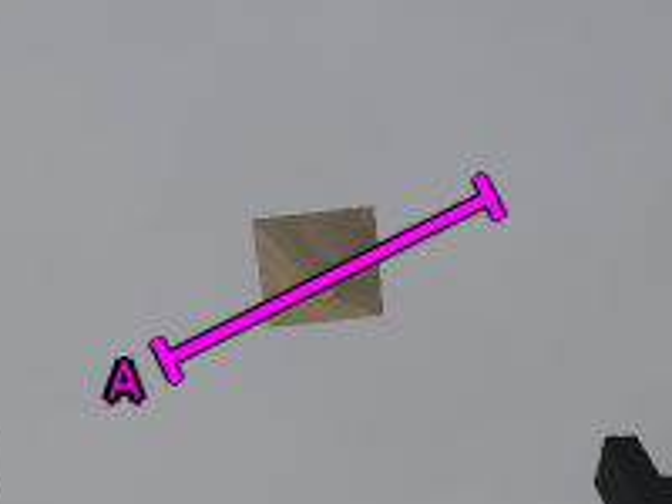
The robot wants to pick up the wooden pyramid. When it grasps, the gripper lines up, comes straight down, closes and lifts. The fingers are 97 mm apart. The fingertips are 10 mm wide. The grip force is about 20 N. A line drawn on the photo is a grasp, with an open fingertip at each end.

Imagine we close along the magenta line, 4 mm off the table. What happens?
It slips out of the fingers as they lift.
